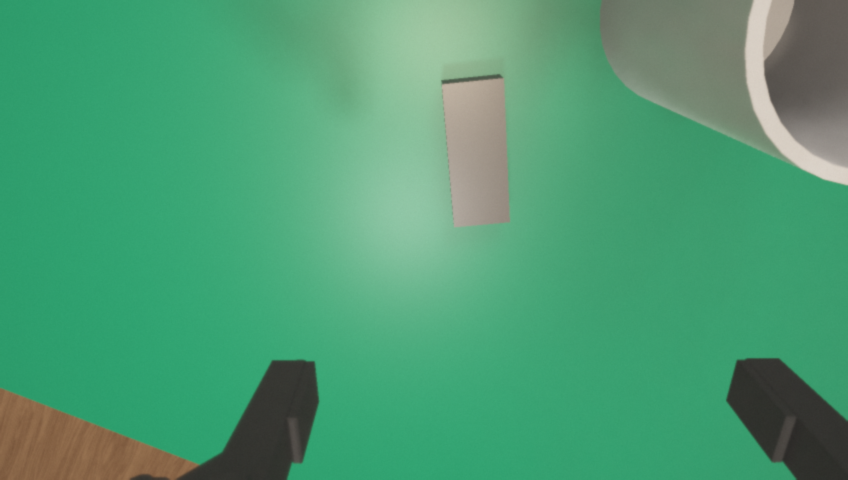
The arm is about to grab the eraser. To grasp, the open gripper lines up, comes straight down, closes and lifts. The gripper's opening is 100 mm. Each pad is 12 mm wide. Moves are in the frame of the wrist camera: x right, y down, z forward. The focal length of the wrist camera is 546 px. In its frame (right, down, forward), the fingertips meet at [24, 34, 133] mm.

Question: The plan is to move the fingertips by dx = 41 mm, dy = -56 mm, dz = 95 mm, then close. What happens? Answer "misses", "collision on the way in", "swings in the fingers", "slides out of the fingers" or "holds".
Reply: collision on the way in

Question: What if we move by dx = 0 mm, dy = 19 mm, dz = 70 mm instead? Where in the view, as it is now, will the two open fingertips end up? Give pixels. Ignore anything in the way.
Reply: [354, 382] and [623, 381]

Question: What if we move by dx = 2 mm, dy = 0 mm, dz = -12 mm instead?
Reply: [316, 395] and [770, 393]
